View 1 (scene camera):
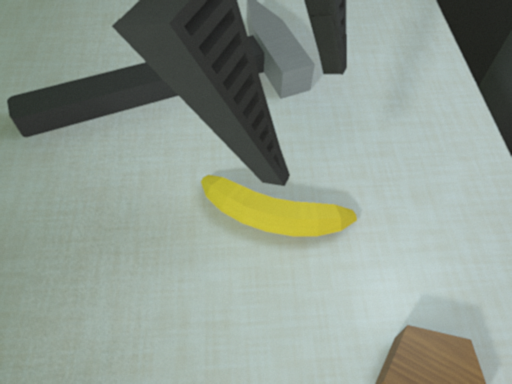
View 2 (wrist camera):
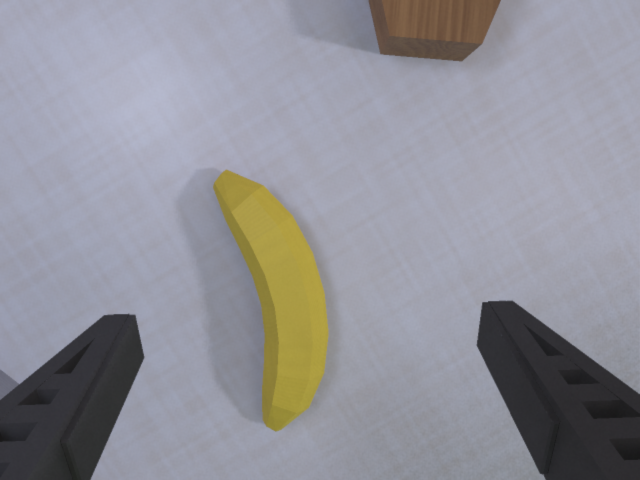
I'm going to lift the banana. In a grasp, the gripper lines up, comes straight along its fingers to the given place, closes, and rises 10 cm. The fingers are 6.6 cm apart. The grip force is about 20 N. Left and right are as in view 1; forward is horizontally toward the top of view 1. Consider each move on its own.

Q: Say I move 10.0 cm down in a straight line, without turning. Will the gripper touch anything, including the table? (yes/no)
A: no

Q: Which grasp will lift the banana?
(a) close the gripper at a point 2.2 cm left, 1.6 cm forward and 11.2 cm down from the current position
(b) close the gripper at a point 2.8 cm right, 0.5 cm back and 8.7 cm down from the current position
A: (a)

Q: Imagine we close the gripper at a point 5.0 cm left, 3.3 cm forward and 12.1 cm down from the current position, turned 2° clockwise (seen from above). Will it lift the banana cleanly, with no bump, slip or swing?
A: No.
